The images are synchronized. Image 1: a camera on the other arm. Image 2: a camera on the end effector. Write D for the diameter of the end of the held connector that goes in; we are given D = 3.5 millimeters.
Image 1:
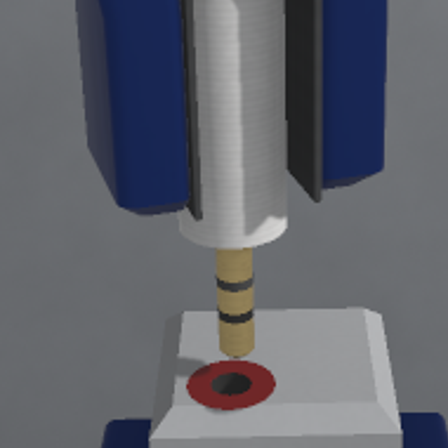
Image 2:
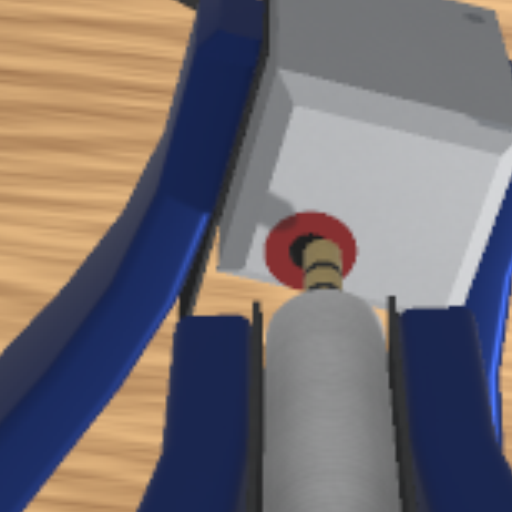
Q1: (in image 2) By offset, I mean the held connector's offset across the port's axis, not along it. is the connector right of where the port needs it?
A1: yes

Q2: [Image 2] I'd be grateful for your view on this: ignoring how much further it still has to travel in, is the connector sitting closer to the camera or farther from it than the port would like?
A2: closer

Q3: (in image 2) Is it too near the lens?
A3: Yes

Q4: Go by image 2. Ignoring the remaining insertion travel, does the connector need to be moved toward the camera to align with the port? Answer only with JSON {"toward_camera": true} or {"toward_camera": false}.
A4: {"toward_camera": false}
